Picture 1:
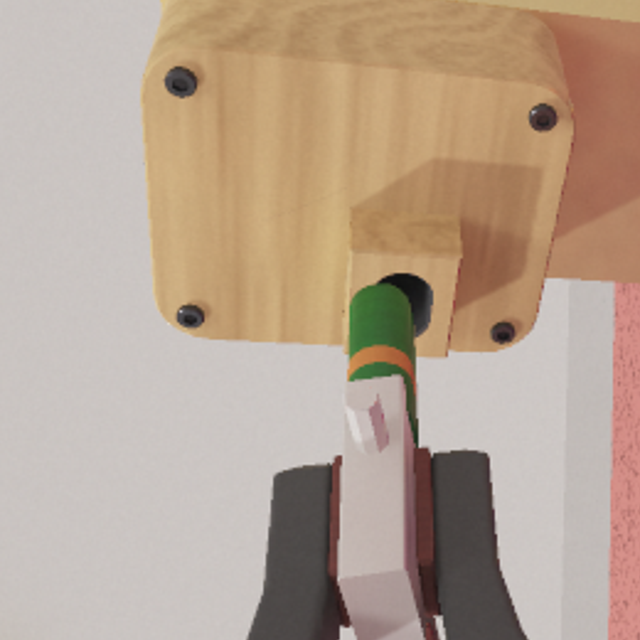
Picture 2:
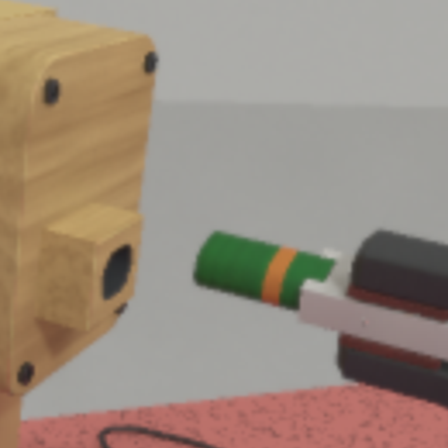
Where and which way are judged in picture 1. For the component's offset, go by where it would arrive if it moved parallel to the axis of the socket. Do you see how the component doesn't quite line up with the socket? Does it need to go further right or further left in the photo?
It needs to go further right.
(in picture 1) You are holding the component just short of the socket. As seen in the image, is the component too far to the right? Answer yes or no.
No
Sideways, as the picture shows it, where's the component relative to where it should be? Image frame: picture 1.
Too far left
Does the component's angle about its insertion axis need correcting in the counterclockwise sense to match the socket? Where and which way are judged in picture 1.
No.
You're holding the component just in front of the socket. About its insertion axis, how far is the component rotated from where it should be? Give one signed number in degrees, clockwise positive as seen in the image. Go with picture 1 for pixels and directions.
-14°
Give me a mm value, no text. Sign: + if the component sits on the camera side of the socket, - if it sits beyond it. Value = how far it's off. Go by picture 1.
9
